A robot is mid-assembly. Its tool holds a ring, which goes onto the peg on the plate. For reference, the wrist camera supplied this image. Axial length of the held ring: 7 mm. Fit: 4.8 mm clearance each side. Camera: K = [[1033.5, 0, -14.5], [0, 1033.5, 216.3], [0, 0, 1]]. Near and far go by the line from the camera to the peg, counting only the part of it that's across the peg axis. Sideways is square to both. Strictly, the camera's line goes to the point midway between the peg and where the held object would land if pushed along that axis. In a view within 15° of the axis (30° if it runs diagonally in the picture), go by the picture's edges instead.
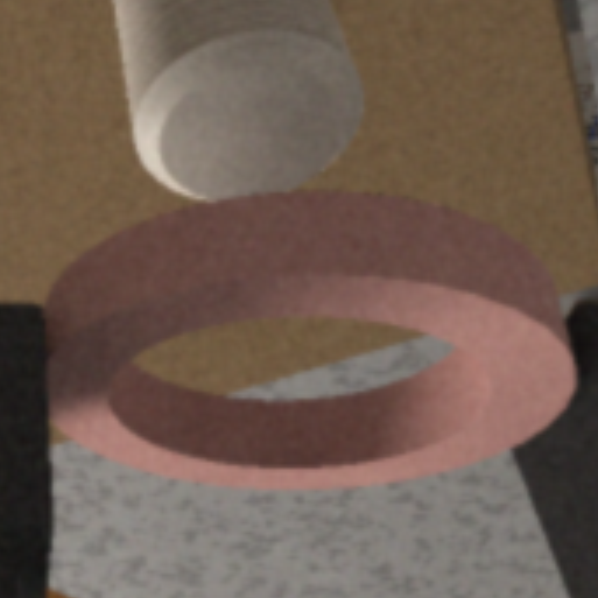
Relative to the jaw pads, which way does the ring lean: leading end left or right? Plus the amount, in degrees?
Right, 5°
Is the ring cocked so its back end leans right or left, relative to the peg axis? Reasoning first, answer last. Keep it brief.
Leading end at (284, 328)
10 mm back along its center line: (293, 437)
If it were straight, that would be at (309, 428)
The difference has a component of 18.2 px left
At about 12.82 px/mm, that's 18.2 / 12.82 = 1.4 mm
Its back end leans asin(1.4 / 10) = 8° that way, so its leading end points right
So: Left
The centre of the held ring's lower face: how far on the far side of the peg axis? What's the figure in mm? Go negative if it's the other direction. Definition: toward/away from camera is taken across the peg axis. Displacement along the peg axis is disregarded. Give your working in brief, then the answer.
Leading end at (284, 328), peg at (251, 137)
Gap along the axis ≈ 14.6 mm
Pushed straight on, it lands at (254, 206)
Its miss has a component of 67.8 px away from the camera
Scale that way ≈ 7.49 px/mm
Offset = 67.8 / 7.49 = 9.1 mm
So: 9.1
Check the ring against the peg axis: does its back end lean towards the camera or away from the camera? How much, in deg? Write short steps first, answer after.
Leading end at (284, 328)
10 mm back along its center line: (293, 437)
If it were straight, that would be at (309, 428)
The difference has a component of 8.8 px away from the camera
At about 6.52 px/mm, that's 8.8 / 6.52 = 1.3 mm
Its back end leans asin(1.3 / 10) = 7° that way, so its leading end points towards the camera
So: Away, 7°
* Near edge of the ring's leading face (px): (242, 193)
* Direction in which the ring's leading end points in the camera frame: [0.09, -0.83, 0.55]
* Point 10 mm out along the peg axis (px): (272, 218)
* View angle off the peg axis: 44°
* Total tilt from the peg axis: 11°
